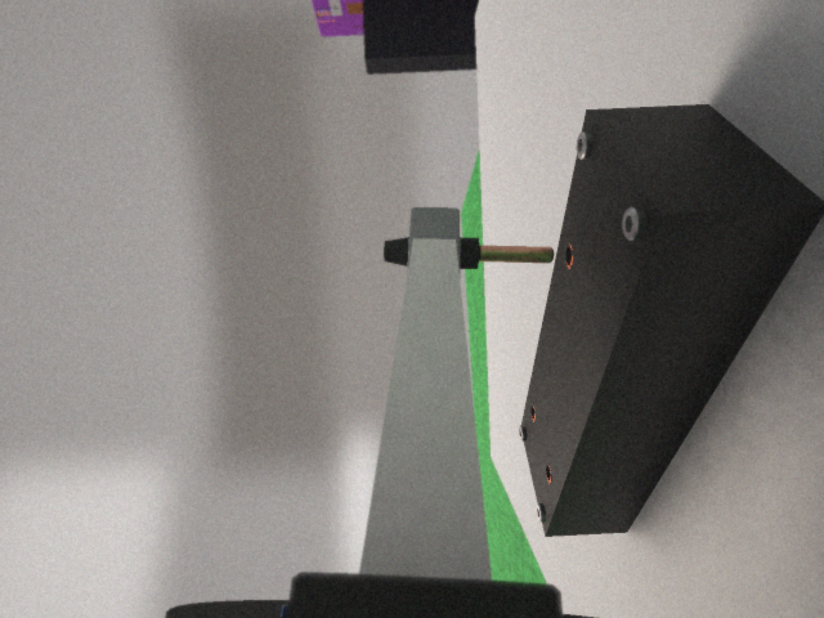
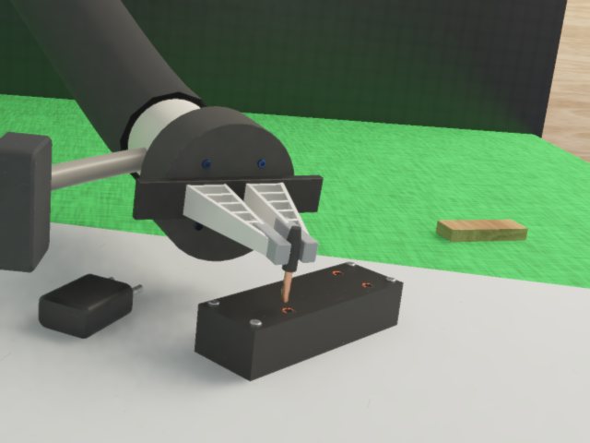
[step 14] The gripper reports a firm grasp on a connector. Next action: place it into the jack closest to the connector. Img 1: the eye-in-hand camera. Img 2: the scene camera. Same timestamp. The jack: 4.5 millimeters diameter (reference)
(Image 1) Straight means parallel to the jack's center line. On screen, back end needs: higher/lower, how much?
Lower, 4°
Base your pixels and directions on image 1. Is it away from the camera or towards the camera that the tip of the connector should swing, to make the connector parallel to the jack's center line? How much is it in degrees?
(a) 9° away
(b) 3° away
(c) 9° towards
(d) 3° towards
b
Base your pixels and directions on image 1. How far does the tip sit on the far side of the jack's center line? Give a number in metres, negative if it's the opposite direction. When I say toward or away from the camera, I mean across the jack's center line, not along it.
-0.003
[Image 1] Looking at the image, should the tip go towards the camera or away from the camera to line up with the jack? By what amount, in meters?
0.003 m away
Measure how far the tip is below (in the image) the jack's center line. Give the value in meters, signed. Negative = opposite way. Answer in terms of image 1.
0.000
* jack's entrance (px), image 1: (568, 256)
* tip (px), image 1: (552, 255)
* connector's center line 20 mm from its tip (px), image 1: (469, 253)
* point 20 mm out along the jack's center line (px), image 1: (488, 259)
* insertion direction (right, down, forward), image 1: [1.00, -0.05, 0.01]
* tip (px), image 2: (283, 301)
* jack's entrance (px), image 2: (288, 310)
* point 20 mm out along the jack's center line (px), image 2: (293, 273)
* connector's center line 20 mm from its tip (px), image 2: (289, 265)
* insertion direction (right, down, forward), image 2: [-0.11, 0.95, 0.29]
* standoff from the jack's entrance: 0.005 m
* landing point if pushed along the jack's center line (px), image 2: (282, 310)
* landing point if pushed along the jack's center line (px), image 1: (572, 254)
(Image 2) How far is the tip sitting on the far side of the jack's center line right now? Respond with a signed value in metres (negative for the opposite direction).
0.000
